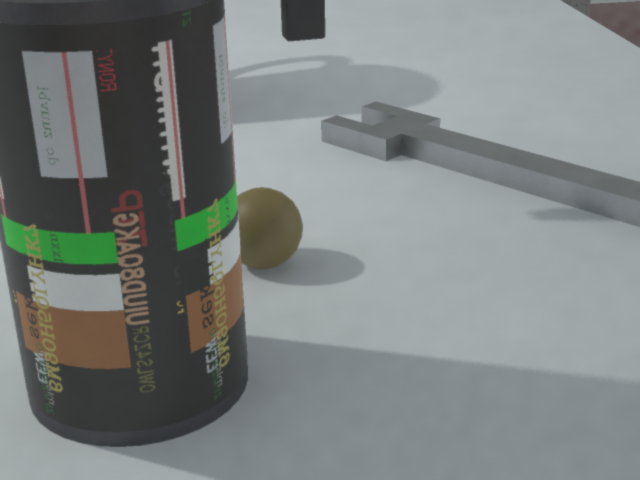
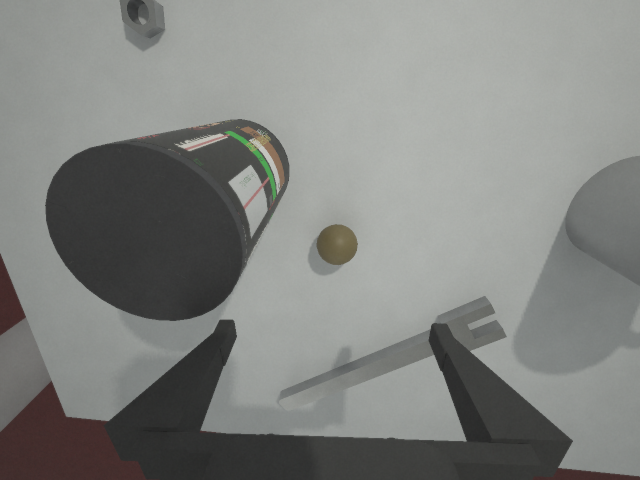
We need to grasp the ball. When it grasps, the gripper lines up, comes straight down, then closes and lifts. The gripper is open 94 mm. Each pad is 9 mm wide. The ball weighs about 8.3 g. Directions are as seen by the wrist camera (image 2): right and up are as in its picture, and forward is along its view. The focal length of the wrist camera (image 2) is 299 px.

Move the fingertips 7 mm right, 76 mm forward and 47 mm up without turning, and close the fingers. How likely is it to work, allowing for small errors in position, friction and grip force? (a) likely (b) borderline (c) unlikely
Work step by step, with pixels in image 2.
Open fingertips: [273, 235] and [400, 235]
Their height above the table: 9 mm
Way in: clear.
The fingers overlap it by 21 mm from their tips.
Width at the pads: 29 mm
Once gripped, the pads press on it head-on.
Weight: about 8.3 g
Center of mass: [337, 244], 5 mm horizontally from the middle of where it's gripped
The pads can hold that.
Answer: a
